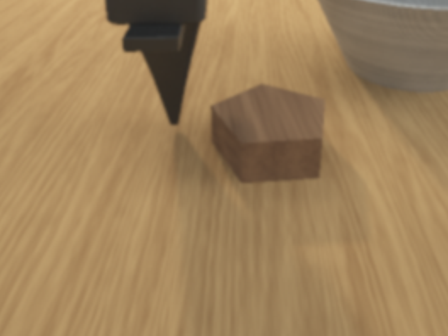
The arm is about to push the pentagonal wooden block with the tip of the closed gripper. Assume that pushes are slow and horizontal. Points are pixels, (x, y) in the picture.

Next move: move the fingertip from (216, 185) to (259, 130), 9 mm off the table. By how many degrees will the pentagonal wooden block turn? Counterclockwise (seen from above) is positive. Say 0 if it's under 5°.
-15
